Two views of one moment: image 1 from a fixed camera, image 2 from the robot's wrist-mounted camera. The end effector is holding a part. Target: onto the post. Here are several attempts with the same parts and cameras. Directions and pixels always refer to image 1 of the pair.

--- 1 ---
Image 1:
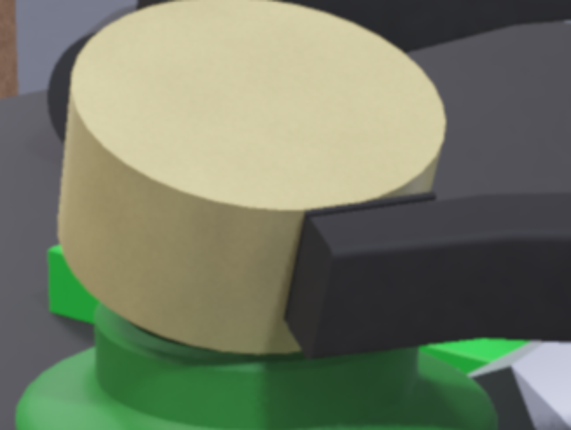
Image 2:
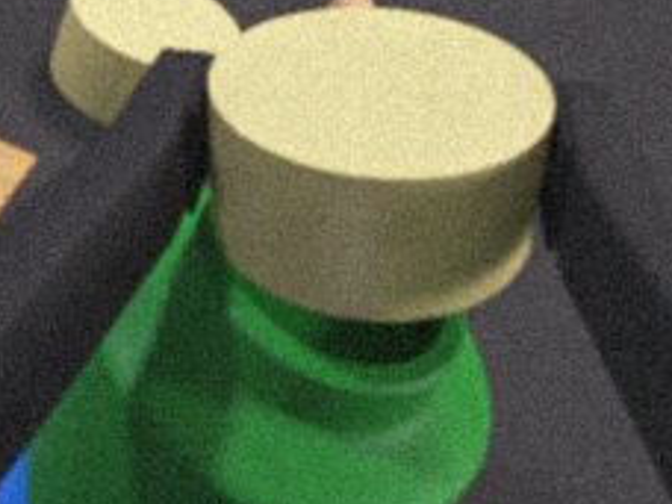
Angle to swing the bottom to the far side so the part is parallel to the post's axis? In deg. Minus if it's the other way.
-19
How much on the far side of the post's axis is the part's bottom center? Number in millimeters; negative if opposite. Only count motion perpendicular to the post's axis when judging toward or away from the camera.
-0.6
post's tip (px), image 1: [256, 307]
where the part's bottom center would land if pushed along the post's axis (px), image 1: [232, 308]
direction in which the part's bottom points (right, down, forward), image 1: [-0.08, 0.69, 0.72]

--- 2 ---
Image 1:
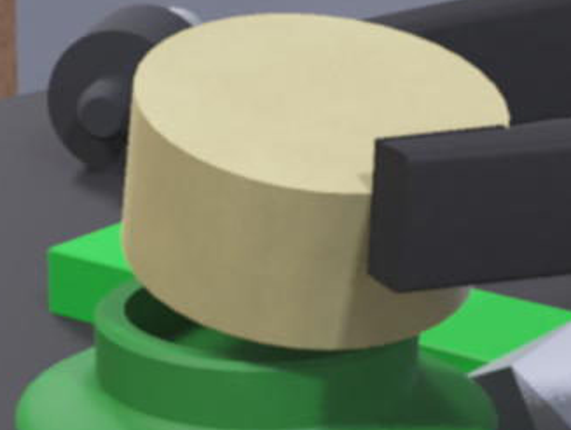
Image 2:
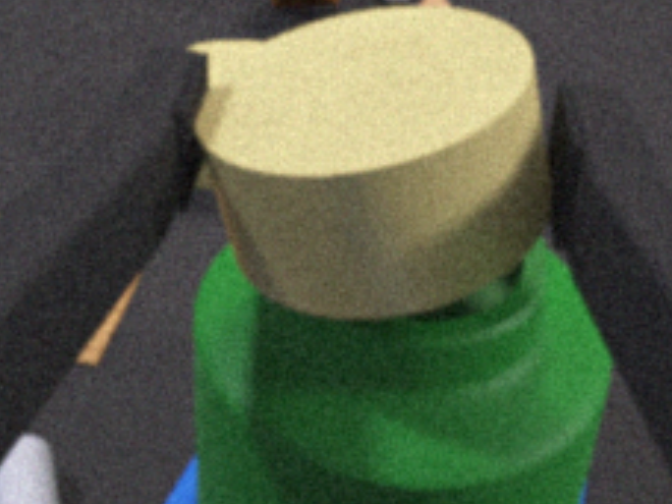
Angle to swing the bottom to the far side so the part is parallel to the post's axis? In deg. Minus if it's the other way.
-14
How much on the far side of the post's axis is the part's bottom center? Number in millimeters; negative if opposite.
-1.6
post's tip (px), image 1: [256, 307]
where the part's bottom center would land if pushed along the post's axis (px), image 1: [296, 311]
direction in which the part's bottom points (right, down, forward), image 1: [-0.06, 0.75, 0.66]

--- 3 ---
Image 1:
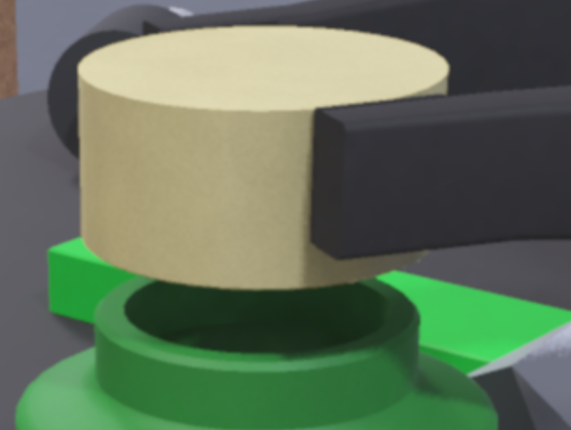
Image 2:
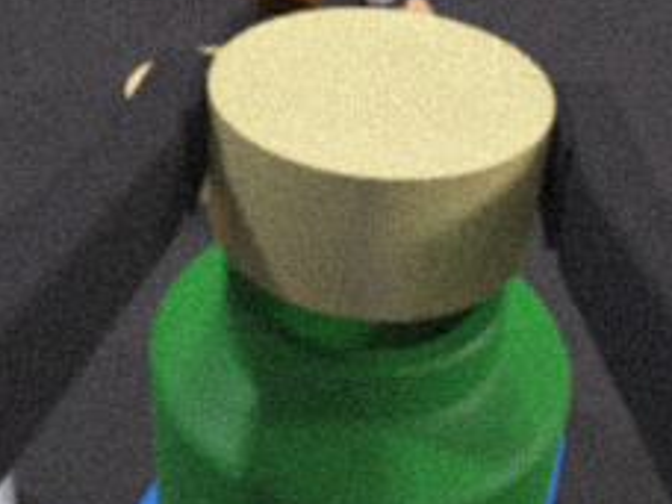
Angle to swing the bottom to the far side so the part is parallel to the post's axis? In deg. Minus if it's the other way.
0
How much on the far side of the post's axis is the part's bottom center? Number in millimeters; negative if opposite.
0.0
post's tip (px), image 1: [256, 307]
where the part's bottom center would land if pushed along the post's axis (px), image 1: [256, 307]
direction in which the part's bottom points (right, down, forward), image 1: [0.02, 0.89, 0.45]

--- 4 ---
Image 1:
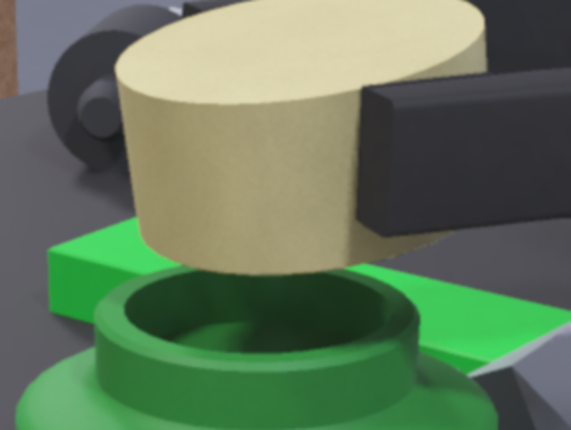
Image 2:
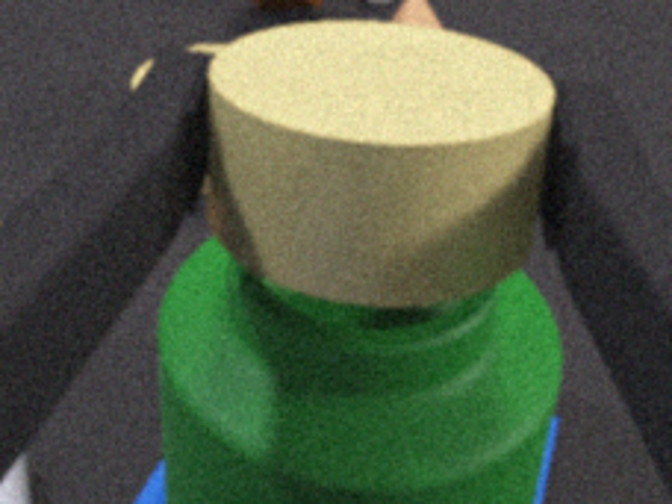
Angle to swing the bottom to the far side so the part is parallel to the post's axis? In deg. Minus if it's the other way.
-4
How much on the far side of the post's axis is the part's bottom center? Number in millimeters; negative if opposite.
4.7
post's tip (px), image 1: [256, 307]
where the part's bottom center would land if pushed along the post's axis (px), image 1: [310, 299]
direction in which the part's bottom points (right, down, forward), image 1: [0.15, 0.85, 0.50]

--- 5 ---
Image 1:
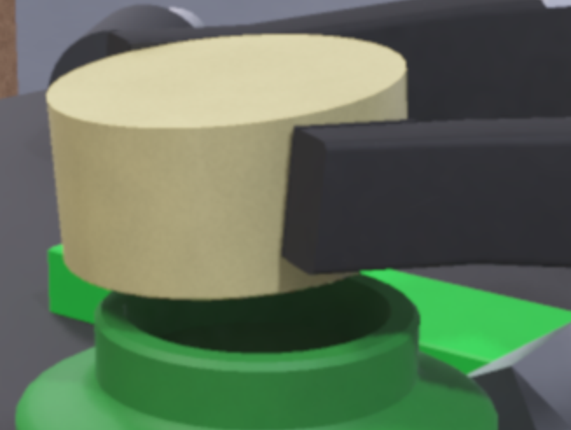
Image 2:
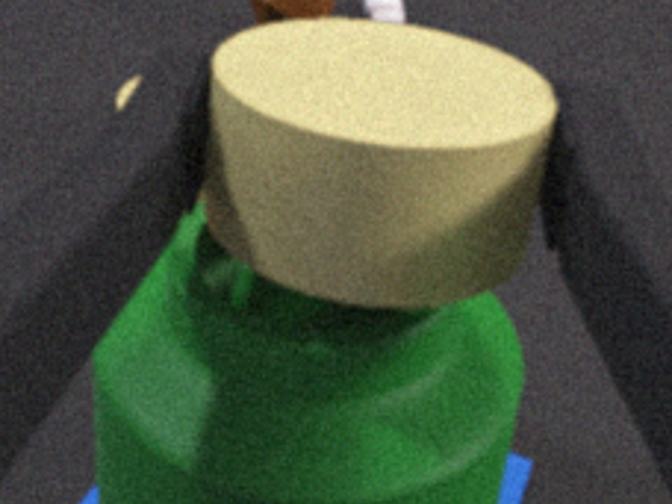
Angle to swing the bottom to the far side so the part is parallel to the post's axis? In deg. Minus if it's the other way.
-1
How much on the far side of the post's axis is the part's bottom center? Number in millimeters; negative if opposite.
7.6
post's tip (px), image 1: [256, 307]
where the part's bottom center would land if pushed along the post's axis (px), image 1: [234, 292]
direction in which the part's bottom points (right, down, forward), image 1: [0.10, 0.88, 0.46]
